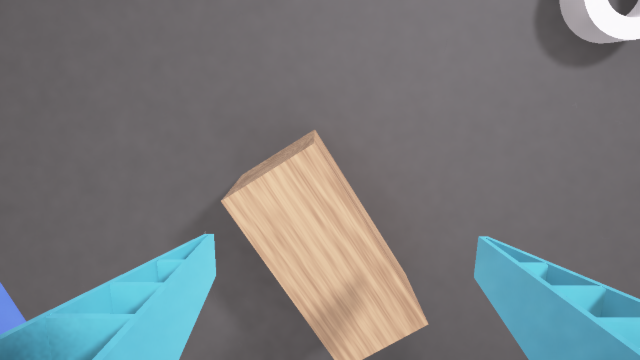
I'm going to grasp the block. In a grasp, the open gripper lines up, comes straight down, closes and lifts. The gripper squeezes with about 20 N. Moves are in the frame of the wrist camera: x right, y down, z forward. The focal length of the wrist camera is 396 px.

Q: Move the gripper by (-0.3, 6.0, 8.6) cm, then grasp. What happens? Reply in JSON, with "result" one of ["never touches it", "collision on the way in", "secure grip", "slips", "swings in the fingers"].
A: {"result": "slips"}

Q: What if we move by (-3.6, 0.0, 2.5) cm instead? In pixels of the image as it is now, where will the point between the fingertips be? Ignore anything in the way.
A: (249, 243)

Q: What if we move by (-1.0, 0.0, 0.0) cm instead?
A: (314, 255)
